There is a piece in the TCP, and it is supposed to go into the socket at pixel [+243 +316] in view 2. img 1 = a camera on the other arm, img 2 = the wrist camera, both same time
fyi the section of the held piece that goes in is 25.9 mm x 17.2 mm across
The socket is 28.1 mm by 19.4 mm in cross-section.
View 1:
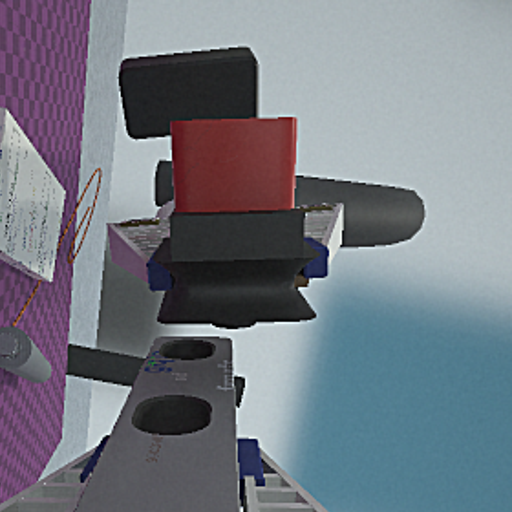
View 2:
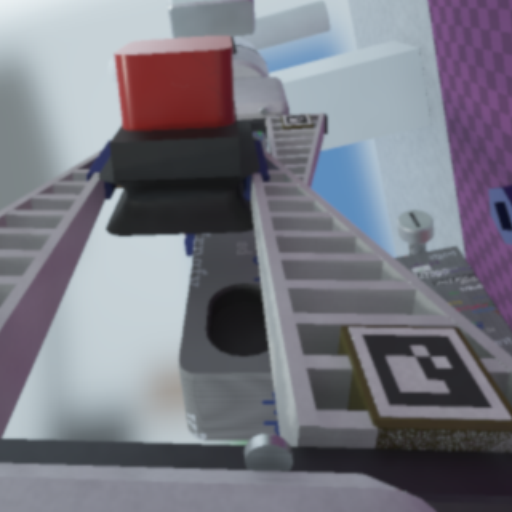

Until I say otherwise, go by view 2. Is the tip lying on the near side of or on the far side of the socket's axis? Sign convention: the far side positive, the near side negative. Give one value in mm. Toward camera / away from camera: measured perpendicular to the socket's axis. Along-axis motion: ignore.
32.6

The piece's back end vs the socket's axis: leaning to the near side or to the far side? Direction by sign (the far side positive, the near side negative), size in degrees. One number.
2

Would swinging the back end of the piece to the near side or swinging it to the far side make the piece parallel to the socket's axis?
near side

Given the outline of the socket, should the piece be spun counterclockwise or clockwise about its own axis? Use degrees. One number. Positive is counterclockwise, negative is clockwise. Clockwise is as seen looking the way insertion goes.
-2

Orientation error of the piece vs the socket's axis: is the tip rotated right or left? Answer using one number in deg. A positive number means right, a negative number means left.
-2

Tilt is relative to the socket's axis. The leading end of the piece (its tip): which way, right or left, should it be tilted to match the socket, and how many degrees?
Right, 2°

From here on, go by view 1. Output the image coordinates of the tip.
(233, 319)

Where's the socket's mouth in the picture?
(187, 349)

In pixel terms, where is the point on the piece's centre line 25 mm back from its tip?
(232, 236)

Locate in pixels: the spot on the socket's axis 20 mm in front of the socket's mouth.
(187, 296)

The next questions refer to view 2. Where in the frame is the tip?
(188, 210)

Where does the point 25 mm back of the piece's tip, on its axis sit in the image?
(183, 138)

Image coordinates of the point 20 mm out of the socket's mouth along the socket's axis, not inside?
(239, 256)

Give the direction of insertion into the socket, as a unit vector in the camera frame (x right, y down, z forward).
[0.10, 0.93, 0.36]

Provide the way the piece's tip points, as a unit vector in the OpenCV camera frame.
[0.06, 0.95, 0.32]

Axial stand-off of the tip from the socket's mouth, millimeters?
18.1 mm

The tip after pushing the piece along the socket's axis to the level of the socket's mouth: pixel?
(194, 256)

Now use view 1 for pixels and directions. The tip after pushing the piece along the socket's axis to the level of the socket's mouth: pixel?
(231, 374)

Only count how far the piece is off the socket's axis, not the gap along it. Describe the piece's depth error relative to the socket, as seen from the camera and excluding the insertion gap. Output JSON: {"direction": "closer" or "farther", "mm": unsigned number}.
{"direction": "closer", "mm": 31.5}

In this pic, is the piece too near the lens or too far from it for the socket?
Too near
